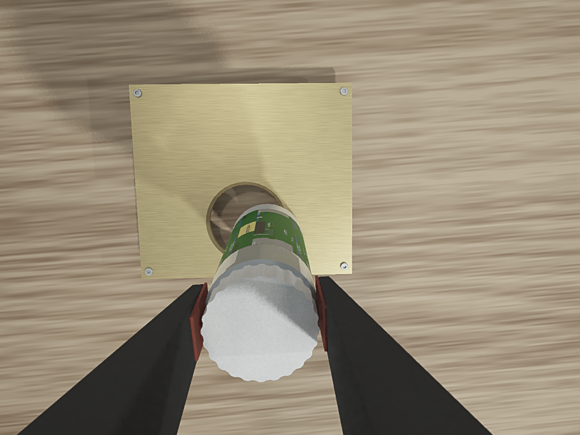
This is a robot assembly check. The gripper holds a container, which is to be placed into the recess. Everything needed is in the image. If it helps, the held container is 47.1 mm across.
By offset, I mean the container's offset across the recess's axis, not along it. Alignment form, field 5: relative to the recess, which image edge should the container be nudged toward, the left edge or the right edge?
Left edge
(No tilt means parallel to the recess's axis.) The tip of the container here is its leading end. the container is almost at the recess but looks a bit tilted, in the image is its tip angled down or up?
its tip is angled up.
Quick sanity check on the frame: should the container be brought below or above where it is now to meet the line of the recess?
Above
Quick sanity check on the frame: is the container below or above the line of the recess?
Below
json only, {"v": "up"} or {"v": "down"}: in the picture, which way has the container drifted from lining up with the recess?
{"v": "down"}
